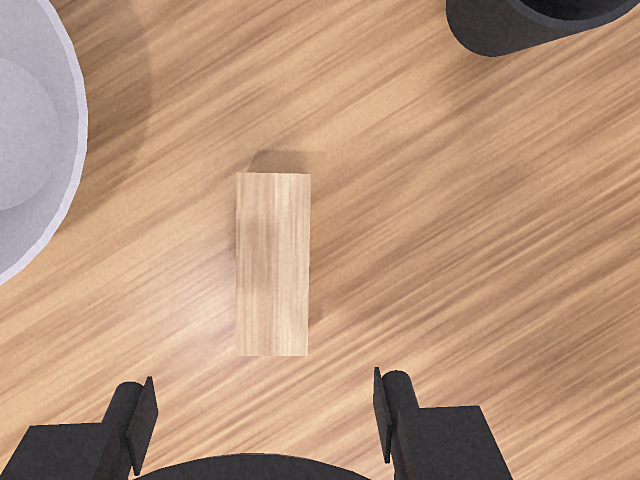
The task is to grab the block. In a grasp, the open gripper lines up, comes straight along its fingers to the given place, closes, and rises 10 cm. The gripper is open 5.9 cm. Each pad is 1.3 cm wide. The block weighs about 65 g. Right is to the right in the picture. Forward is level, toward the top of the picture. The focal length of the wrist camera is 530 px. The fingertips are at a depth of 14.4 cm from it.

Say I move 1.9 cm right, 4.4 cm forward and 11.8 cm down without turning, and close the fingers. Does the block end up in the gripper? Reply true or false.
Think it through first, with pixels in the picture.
Open fingertips: [257, 214] and [378, 211]
Their height above the table: 2.2 cm
Way in: a finger hits the block at [254, 243].
Answer: false

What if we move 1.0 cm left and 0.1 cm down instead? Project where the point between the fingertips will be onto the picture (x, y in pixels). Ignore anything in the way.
[228, 389]

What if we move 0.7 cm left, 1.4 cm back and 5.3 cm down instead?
[255, 373]
